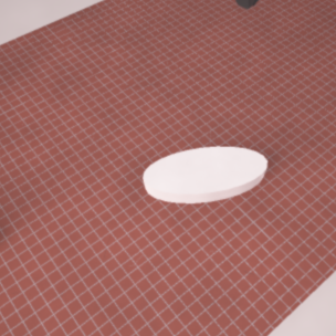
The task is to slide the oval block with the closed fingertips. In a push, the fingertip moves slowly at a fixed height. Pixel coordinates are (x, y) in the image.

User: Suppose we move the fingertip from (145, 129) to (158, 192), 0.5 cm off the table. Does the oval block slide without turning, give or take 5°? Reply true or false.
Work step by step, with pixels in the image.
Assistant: In the image, it goes mostly down.
The center of mass is at (205, 174).
The push's line passes left of the center of mass.
Pushing down, left of the center of mass, turns it counterclockwise.
Answer: false
